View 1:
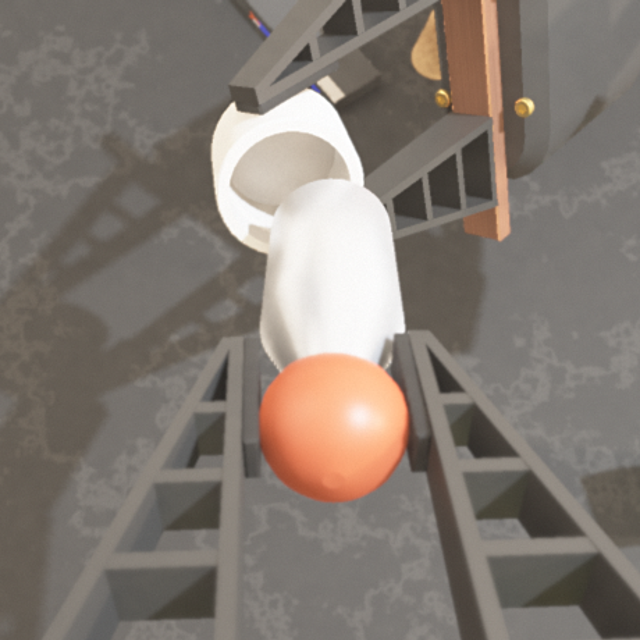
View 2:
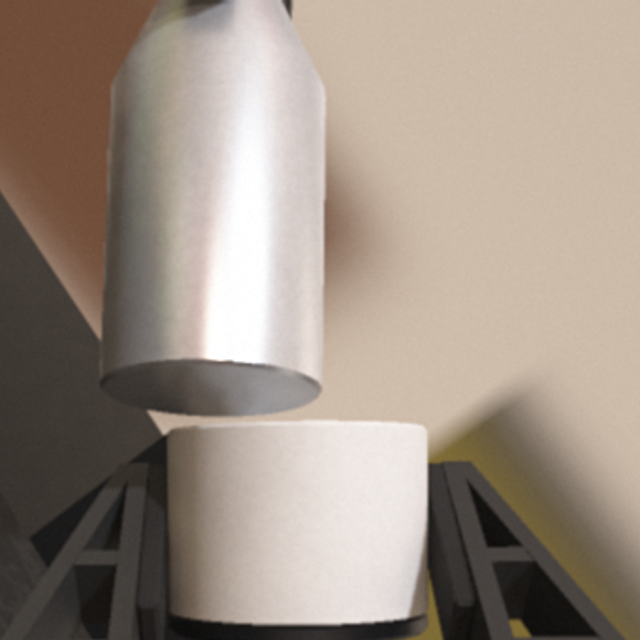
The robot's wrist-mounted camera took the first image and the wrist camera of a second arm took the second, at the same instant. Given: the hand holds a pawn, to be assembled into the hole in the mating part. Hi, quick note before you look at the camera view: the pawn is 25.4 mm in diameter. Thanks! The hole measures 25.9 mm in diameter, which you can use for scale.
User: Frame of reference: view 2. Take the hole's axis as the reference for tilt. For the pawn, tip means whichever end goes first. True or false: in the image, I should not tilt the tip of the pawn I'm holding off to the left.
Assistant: True
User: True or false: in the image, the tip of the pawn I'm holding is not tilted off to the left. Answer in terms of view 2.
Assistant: False
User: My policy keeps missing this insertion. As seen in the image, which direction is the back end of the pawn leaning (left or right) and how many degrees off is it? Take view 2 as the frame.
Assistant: Right, 1.5 degrees
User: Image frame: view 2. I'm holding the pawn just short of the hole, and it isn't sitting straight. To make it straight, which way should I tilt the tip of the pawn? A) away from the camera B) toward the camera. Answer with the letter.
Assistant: A
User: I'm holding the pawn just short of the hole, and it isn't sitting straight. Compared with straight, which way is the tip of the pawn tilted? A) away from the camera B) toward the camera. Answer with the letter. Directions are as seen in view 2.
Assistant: B
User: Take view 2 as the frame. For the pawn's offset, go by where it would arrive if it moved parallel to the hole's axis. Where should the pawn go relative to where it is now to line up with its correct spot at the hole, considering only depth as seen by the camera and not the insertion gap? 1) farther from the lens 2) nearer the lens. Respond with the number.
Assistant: 1
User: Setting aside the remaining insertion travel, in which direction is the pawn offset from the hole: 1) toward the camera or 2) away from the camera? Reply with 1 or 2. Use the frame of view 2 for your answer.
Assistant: 1
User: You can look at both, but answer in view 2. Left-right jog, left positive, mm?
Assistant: -10 mm
